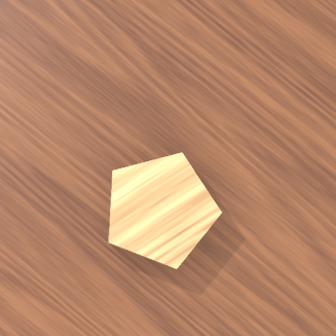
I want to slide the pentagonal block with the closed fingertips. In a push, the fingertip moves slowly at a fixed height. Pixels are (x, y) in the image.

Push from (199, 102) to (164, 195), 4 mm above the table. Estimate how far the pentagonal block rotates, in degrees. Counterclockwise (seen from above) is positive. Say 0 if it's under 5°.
0
